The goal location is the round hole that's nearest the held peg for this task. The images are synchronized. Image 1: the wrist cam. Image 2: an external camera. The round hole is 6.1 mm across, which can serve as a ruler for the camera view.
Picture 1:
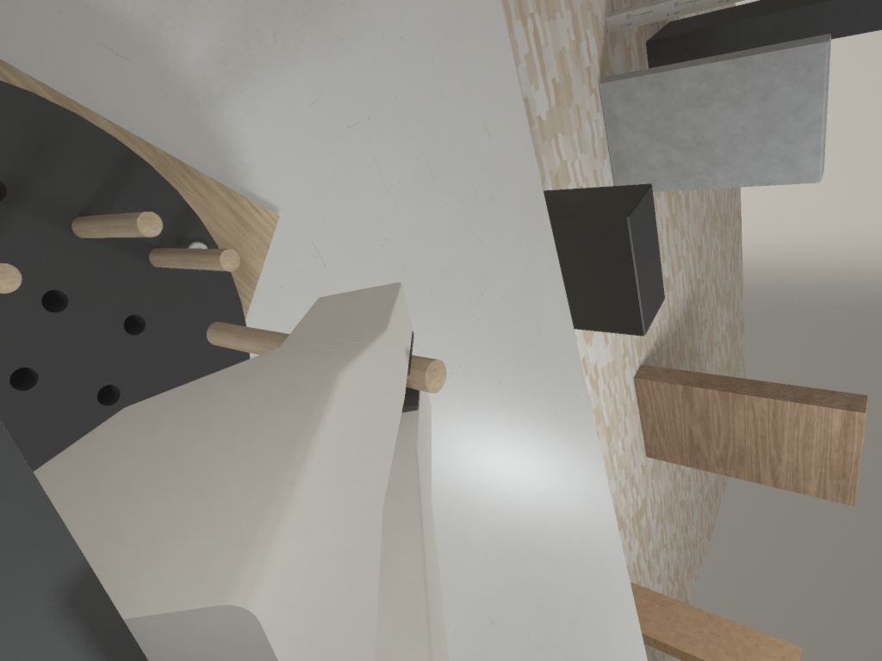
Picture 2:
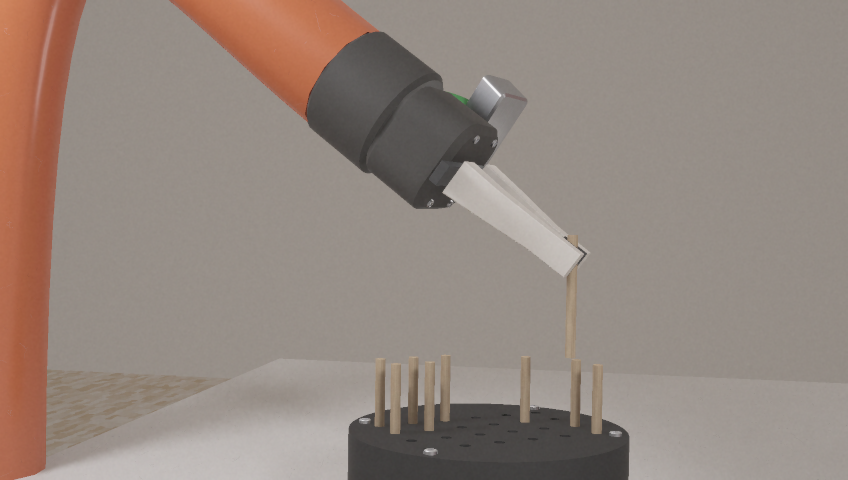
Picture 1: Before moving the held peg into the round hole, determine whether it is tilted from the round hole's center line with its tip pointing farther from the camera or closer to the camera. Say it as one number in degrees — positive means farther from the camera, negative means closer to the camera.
0
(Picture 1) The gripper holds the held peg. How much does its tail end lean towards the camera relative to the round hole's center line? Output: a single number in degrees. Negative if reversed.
0
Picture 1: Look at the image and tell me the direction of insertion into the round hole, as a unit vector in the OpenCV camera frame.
[-0.78, -0.09, 0.62]
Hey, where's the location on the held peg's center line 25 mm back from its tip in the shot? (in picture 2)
(571, 312)
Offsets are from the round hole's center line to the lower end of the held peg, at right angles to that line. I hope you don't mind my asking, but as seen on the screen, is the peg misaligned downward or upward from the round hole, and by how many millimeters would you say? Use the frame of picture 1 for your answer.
Upward, 2.1 mm
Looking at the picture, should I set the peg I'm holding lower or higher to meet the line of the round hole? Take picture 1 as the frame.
lower
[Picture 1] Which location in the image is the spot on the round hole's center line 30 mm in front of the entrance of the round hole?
(185, 335)
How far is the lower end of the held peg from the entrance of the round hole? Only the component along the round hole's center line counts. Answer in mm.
43.8 mm
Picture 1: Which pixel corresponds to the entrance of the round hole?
(134, 324)
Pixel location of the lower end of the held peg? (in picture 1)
(217, 333)
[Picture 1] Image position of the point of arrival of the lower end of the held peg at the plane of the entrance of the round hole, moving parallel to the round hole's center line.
(138, 318)
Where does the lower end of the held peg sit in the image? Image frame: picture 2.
(570, 357)
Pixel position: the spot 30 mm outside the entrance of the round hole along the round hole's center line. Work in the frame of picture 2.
(566, 382)
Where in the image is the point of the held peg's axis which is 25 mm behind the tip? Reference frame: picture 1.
(279, 345)
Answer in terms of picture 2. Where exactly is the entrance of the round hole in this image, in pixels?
(565, 435)
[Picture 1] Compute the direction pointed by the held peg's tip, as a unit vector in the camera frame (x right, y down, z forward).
[-0.78, -0.10, 0.62]
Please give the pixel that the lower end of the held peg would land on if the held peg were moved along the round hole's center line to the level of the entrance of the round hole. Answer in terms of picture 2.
(568, 435)
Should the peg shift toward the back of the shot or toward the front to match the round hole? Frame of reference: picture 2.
Toward the front
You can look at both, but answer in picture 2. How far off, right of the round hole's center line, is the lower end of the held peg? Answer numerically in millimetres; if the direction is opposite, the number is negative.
1.9
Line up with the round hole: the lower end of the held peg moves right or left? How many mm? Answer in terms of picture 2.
1.9 mm left
